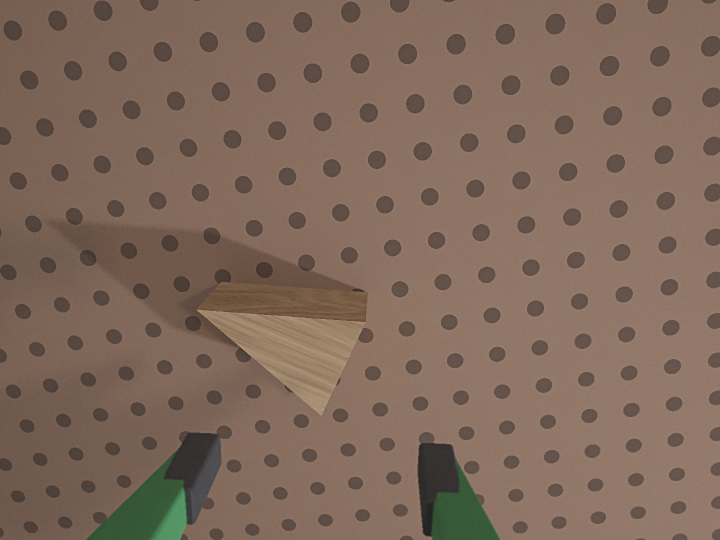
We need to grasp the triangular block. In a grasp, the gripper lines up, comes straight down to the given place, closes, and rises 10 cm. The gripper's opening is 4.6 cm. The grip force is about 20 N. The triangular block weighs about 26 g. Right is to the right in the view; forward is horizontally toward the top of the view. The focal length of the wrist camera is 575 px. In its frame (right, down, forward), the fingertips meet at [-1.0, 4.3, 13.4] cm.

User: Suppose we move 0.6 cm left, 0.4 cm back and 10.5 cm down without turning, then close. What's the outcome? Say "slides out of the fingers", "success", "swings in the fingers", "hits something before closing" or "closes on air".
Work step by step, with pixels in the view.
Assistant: Open fingertips: [278, 307] and [389, 311]
Their height above the table: 1.1 cm
Way in: a finger hits the triangular block at [247, 318].
Answer: hits something before closing

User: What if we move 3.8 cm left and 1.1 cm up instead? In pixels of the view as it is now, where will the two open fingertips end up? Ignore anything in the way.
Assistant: [37, 475] and [246, 485]

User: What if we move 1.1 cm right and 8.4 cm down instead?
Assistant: [310, 319] and [433, 324]
